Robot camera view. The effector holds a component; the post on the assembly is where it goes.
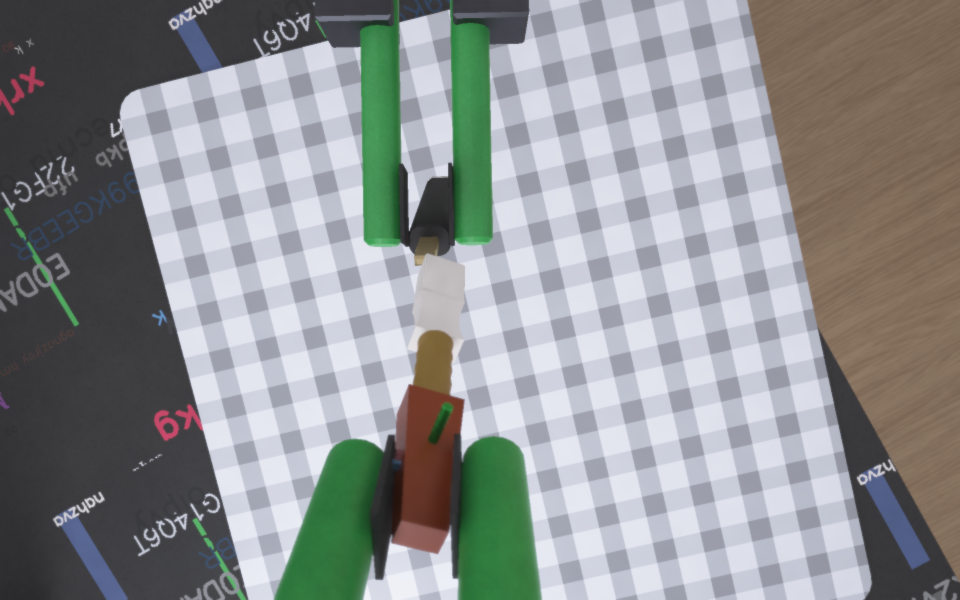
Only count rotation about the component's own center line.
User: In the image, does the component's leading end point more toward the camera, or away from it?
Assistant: away

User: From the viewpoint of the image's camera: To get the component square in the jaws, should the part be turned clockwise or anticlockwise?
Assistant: anticlockwise

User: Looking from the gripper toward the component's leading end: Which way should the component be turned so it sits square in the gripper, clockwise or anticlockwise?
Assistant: anticlockwise
